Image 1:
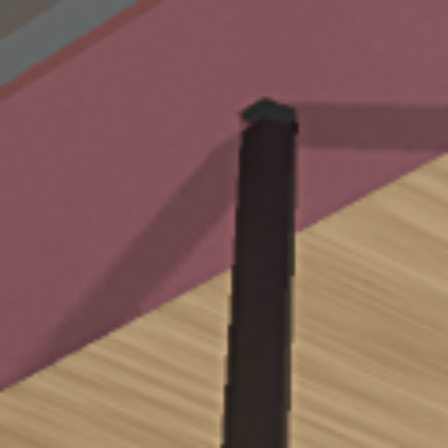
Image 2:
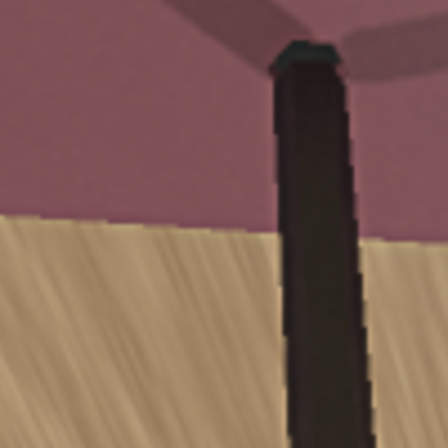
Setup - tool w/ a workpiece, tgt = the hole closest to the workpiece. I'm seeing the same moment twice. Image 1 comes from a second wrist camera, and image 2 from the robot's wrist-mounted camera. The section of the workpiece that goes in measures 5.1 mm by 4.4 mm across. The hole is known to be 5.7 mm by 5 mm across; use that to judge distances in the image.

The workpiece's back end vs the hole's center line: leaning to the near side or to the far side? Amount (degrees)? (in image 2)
0 degrees
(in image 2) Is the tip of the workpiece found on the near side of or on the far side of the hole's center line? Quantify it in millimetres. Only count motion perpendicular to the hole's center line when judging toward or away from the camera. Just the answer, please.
0.2 mm to the near side
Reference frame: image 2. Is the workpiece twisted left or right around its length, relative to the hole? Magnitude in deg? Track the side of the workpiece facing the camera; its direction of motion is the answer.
5 degrees left
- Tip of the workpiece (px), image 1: (269, 137)
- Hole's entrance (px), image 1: (268, 123)
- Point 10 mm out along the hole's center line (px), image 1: (265, 200)
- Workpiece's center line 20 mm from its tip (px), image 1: (261, 301)
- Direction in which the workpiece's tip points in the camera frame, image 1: [0.00, -0.70, 0.72]
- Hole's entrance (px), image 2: (307, 70)
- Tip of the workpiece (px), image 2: (309, 83)
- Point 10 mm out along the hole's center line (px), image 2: (313, 162)
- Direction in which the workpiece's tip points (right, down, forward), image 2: [0.00, -0.70, 0.72]
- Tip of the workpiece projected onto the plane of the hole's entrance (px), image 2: (308, 68)
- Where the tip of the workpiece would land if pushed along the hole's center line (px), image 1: (269, 124)
